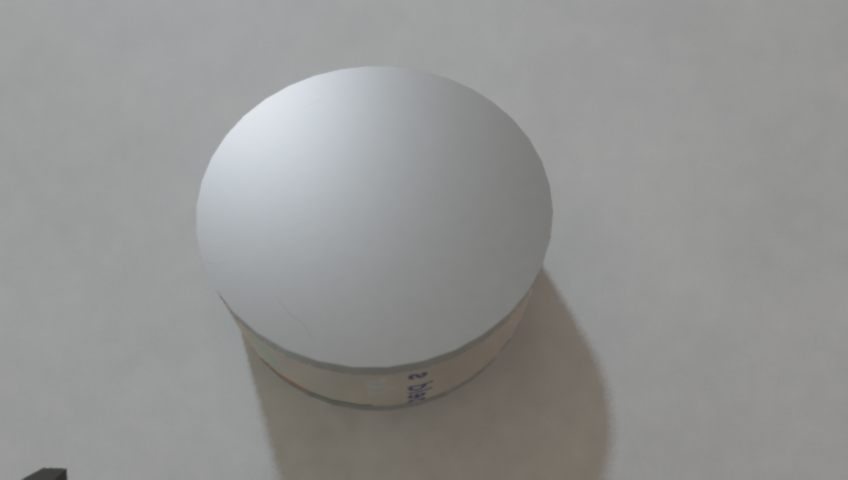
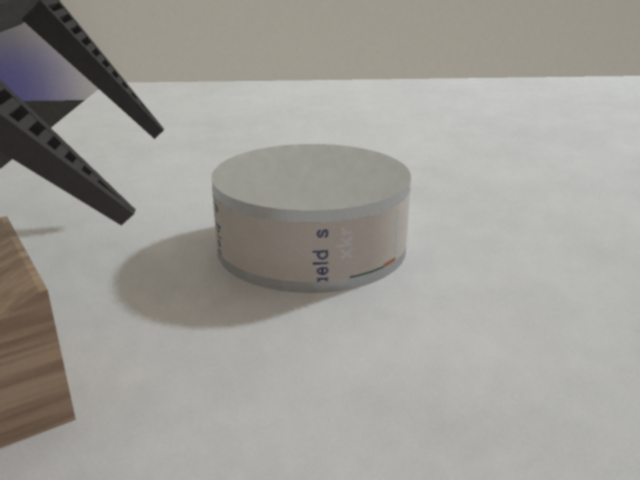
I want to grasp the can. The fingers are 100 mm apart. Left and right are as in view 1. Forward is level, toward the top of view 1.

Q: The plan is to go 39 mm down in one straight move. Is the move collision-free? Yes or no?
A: No
